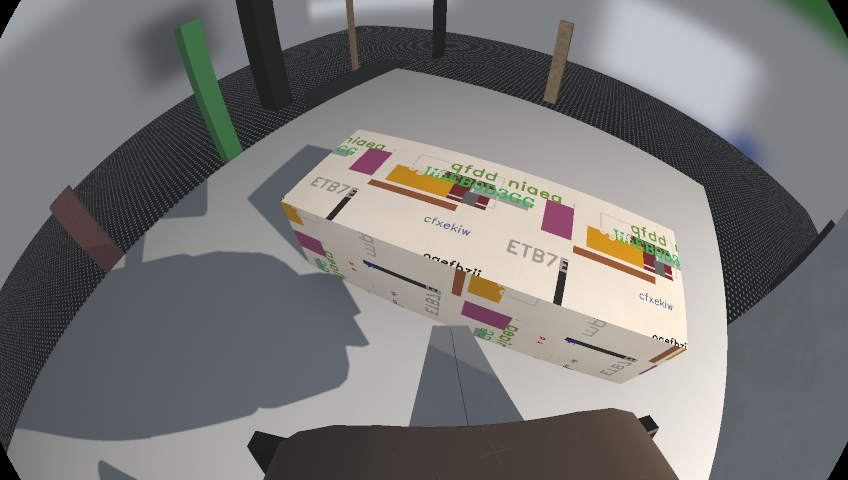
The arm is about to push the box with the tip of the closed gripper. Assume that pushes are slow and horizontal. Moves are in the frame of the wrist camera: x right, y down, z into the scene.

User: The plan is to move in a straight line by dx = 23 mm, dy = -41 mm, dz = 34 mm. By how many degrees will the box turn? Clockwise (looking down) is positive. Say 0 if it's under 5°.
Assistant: 0

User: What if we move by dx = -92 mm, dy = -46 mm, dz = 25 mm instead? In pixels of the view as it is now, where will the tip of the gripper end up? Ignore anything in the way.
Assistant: (259, 226)
